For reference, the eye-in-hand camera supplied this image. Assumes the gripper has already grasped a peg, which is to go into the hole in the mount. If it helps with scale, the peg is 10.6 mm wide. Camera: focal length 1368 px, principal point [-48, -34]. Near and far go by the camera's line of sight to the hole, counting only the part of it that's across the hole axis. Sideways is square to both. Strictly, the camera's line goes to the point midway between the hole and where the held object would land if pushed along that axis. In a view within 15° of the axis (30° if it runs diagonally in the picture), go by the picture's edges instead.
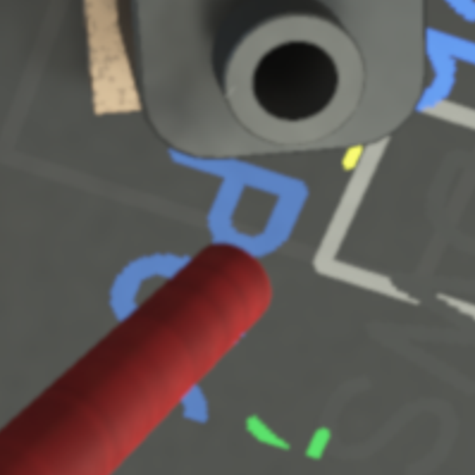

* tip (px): [231, 281]
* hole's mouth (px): [295, 81]
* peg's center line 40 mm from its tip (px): [59, 448]
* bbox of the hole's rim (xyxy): [251, 40, 338, 121]
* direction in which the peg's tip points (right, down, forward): [0.59, -0.25, 0.77]
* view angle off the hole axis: 24.0°
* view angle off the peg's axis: 37.5°
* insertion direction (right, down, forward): [0.03, -0.27, 0.96]
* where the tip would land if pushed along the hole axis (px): [219, 248]

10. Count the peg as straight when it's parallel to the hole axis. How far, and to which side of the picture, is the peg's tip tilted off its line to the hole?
31.9° to the right

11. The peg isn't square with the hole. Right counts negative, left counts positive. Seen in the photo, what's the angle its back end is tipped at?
31.9°

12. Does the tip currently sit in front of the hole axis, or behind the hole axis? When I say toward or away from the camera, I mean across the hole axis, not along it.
behind

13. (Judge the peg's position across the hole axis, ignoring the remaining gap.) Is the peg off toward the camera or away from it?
away
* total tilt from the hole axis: 34.9°
